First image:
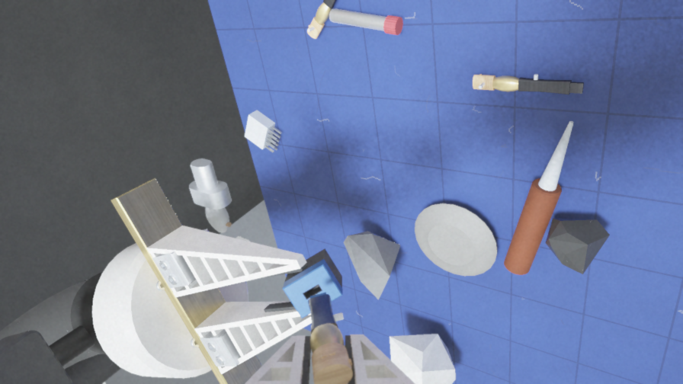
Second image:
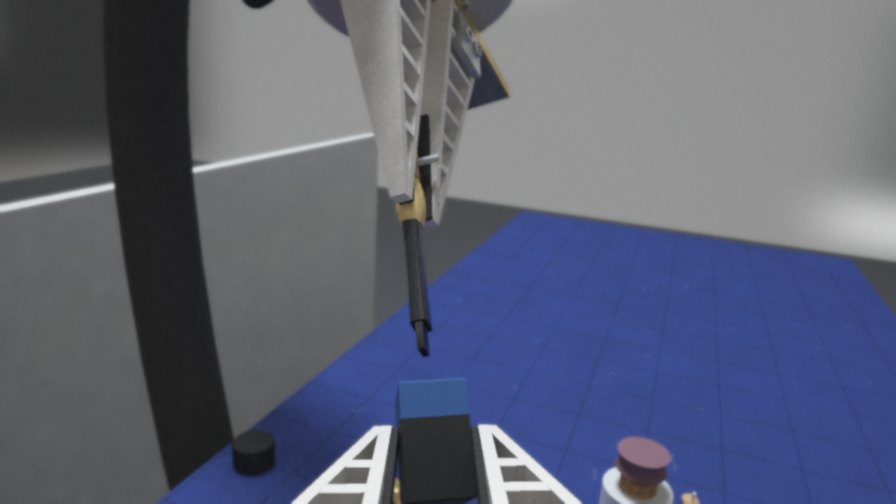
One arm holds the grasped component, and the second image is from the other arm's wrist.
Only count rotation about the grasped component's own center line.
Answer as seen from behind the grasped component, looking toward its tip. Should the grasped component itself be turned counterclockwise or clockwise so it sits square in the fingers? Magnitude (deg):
14° clockwise
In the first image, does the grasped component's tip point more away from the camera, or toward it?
away
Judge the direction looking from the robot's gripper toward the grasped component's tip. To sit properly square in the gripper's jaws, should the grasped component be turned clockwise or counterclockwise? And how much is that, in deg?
14° clockwise
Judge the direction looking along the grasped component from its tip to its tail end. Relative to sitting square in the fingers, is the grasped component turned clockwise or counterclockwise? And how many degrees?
14° clockwise
